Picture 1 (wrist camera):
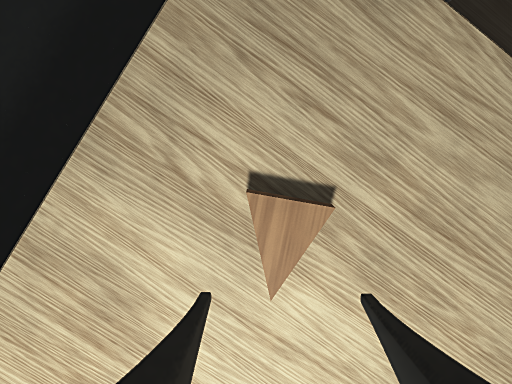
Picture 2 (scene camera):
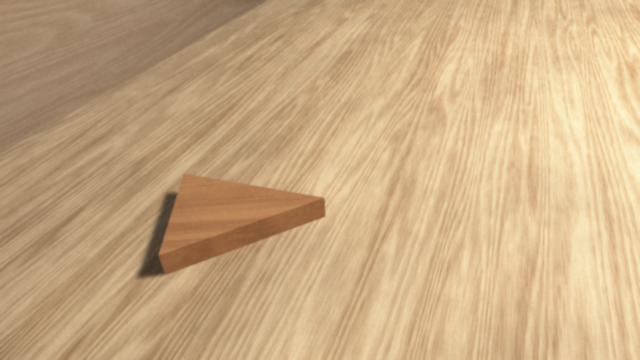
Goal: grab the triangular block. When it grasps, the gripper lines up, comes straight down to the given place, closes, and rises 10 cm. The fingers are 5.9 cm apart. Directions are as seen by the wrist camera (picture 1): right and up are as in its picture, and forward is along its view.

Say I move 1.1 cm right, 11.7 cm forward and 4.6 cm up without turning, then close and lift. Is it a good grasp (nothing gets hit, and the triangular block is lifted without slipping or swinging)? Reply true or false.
false

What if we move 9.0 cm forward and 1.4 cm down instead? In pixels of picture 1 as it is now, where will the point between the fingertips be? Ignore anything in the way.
[273, 275]

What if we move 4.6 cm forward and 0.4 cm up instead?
[278, 263]

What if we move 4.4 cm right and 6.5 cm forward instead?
[350, 263]

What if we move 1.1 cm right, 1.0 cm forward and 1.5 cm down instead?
[309, 326]

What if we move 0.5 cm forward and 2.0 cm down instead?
[284, 342]

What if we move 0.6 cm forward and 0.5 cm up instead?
[284, 279]

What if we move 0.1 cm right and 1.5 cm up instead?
[287, 258]
